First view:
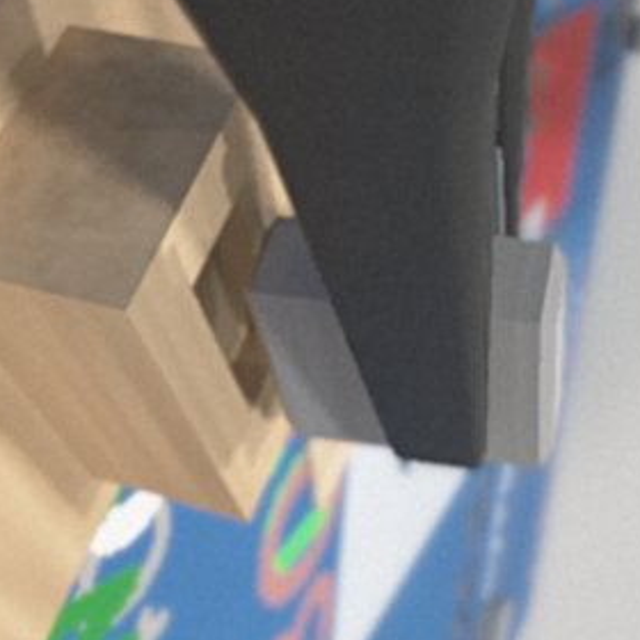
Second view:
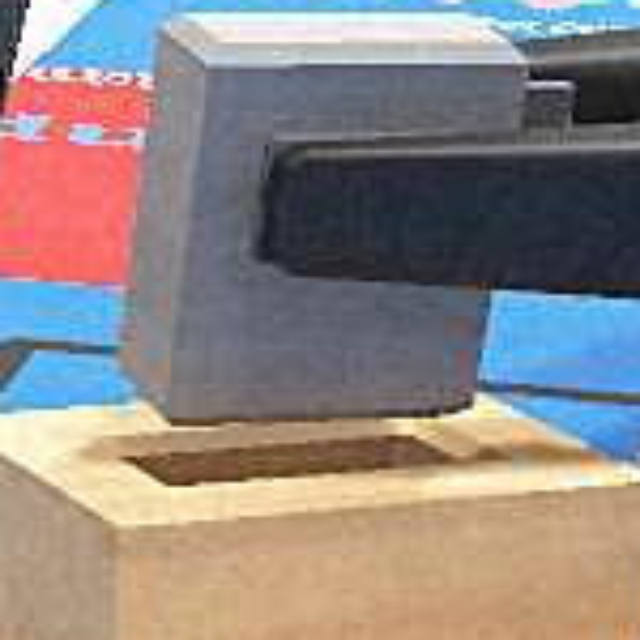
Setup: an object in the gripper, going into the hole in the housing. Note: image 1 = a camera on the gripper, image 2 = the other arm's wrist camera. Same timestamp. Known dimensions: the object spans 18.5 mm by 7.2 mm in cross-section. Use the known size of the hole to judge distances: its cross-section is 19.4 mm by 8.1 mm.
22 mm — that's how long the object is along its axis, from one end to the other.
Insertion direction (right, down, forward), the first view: [-0.94, -0.22, 0.26]
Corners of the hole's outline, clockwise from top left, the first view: (245, 194), (296, 336), (261, 416), (200, 284)
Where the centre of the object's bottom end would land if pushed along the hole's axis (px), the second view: (289, 443)
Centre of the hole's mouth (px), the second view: (298, 448)
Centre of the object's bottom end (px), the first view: (275, 331)
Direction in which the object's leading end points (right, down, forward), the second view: [-0.08, 0.92, 0.39]
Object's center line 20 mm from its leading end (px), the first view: (536, 361)

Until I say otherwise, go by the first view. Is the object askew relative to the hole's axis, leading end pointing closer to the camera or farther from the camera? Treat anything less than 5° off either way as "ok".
ok
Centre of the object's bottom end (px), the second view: (292, 403)
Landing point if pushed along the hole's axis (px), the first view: (248, 324)
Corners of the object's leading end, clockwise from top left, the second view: (136, 390), (407, 381), (447, 416), (171, 427)

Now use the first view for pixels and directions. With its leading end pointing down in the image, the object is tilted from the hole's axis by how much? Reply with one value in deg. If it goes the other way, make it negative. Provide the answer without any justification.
6

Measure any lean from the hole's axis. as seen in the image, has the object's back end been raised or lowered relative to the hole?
it's been raised.
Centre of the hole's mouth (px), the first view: (253, 313)
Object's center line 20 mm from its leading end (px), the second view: (342, 57)
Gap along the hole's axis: 2.3 mm

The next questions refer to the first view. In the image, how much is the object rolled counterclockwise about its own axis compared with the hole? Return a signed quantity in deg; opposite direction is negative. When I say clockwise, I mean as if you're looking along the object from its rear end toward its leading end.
-5
